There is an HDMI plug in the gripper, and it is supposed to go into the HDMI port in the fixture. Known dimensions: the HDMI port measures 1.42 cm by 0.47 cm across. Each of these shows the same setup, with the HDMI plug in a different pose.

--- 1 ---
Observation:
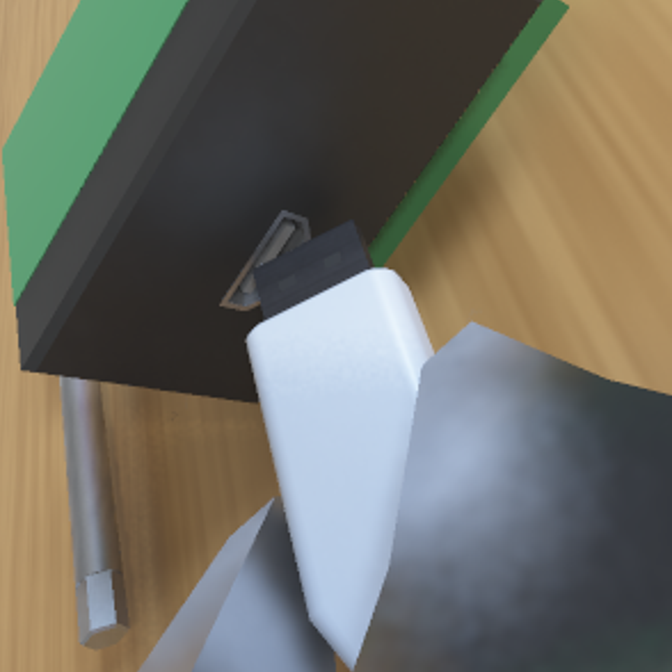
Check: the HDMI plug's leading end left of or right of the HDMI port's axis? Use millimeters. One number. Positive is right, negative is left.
5
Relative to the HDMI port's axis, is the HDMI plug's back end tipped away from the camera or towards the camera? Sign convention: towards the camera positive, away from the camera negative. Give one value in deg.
-12
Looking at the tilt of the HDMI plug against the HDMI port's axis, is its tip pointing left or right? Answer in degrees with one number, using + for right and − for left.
8
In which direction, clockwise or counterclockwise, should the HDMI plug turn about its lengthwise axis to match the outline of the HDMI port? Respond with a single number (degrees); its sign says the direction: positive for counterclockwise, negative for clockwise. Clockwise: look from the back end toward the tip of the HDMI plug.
27
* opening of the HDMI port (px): [270, 264]
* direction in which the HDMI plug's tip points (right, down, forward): [-0.30, -0.72, 0.62]
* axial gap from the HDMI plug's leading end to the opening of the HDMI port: 3 mm

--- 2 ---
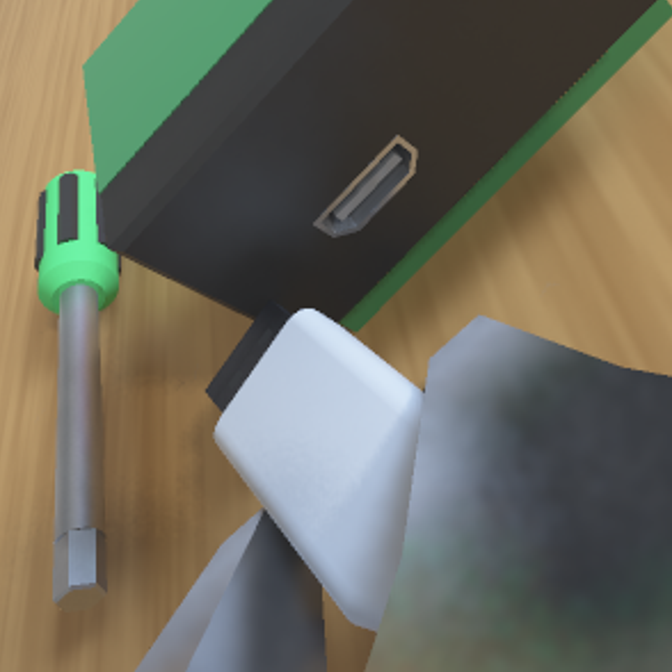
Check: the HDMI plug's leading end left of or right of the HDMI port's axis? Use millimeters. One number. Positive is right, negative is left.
-22
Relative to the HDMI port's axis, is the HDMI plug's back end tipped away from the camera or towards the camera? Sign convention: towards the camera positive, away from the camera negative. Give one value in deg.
9
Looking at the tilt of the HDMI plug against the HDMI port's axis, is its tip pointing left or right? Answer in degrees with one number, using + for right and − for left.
-17
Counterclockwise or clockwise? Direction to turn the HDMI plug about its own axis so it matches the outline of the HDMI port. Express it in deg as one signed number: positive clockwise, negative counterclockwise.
-4
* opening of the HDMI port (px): [370, 191]
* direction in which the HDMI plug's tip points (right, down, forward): [-0.56, -0.24, 0.80]
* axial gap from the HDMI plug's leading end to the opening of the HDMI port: 2 mm

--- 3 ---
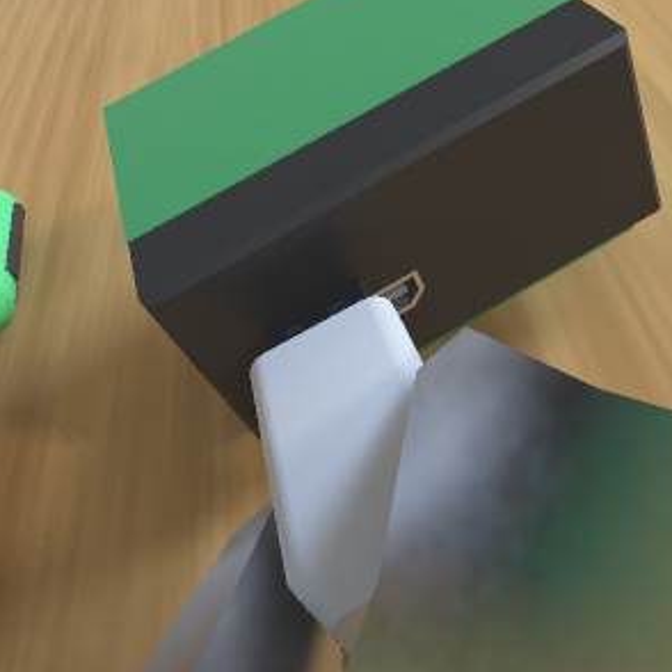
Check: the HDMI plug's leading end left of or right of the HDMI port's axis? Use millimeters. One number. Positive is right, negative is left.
-7
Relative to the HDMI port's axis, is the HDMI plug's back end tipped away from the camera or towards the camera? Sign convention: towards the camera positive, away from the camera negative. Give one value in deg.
11
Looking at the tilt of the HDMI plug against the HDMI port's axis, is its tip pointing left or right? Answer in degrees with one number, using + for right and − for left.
3
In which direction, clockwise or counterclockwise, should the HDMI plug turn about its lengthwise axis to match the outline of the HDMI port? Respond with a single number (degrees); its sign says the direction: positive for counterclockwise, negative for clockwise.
0
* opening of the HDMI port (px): [374, 311]
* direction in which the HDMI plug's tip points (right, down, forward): [-0.25, -0.37, 0.89]
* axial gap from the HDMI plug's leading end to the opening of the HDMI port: 1 mm

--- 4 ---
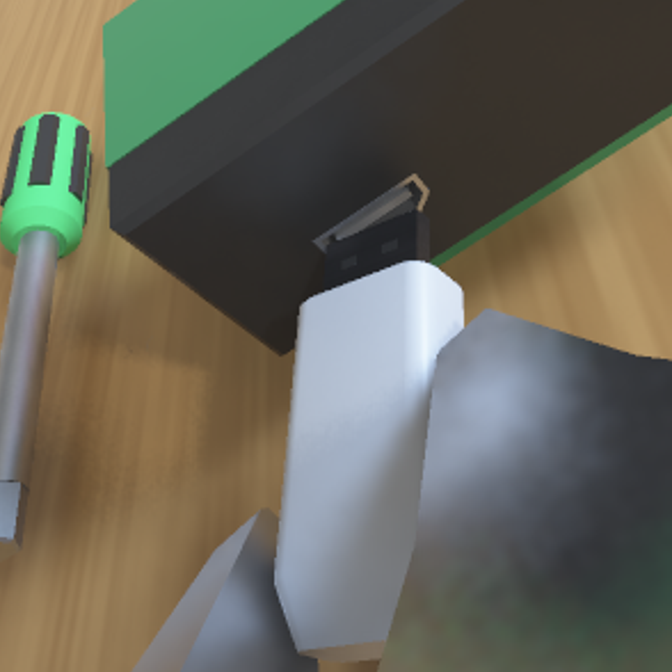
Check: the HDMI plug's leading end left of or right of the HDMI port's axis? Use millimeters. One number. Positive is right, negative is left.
0
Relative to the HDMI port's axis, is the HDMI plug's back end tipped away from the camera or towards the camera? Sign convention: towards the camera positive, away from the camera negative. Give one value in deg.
-8
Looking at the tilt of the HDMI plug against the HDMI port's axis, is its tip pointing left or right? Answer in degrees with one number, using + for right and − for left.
19
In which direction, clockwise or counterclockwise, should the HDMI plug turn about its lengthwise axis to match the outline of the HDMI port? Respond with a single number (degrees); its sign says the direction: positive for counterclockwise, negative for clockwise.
-7
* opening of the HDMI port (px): [375, 220]
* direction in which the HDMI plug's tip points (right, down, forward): [0.02, -0.76, 0.65]
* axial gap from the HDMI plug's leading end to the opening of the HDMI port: 3 mm

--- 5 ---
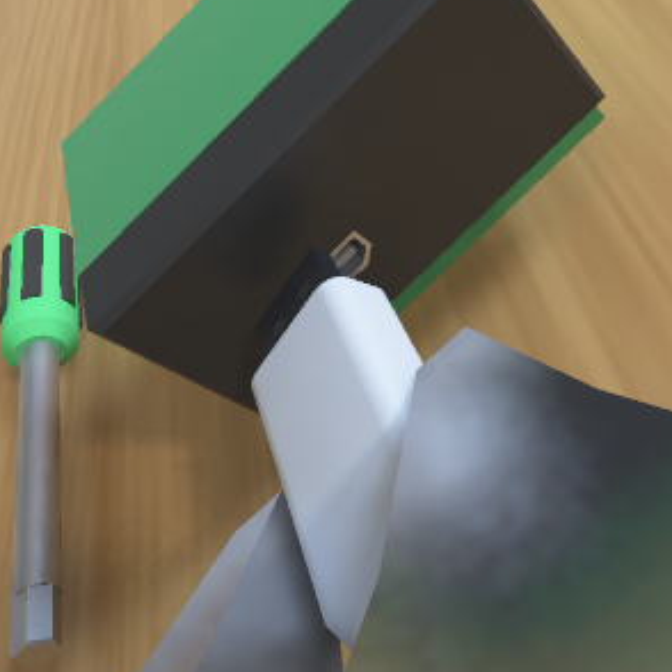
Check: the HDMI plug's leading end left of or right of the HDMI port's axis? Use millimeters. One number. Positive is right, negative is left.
-4
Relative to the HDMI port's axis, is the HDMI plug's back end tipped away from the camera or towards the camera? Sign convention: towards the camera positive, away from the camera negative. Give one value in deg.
-1
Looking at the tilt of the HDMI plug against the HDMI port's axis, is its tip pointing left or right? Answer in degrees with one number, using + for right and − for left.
2
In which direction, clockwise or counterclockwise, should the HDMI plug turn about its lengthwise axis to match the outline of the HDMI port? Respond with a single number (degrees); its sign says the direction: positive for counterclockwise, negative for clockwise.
-14
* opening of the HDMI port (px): [328, 279]
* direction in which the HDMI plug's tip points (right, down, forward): [-0.36, -0.51, 0.78]
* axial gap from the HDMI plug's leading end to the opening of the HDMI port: 6 mm

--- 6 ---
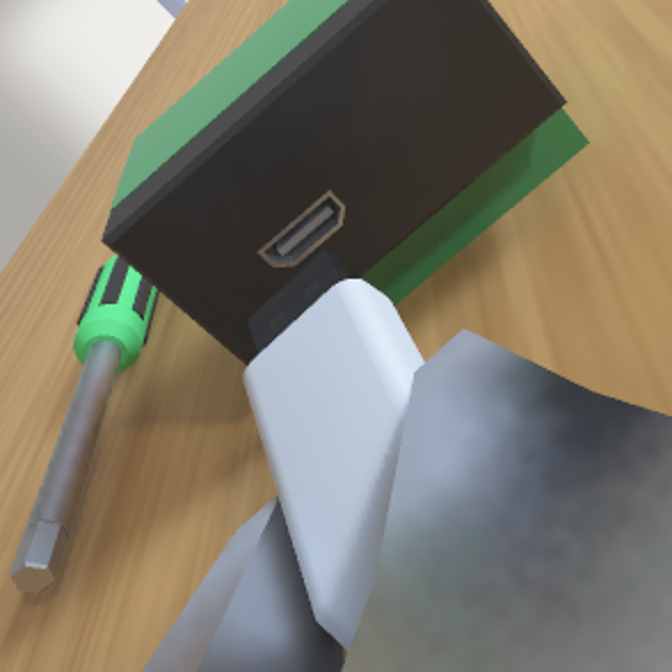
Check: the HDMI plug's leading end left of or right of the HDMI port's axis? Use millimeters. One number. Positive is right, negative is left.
-3
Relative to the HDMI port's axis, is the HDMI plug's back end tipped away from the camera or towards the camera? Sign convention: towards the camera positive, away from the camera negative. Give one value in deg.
-14
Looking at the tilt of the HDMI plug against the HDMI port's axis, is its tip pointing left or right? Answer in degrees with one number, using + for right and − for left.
-10
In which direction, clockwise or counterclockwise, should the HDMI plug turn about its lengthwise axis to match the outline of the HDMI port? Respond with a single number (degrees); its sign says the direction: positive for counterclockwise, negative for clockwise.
-3
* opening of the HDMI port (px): [305, 233]
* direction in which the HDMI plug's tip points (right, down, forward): [-0.36, -0.51, 0.78]
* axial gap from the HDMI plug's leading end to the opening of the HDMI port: 27 mm
